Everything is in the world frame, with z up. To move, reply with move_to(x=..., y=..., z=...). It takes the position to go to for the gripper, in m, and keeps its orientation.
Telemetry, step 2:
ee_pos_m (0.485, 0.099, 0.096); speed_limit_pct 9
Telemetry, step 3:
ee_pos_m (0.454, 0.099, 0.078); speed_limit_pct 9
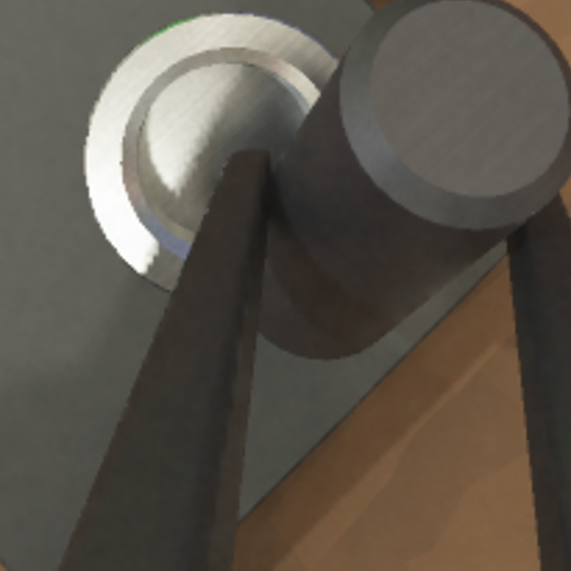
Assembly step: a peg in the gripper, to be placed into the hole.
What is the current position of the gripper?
(0.454, 0.099, 0.078)

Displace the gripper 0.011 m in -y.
move_to(x=0.454, y=0.088, z=0.078)
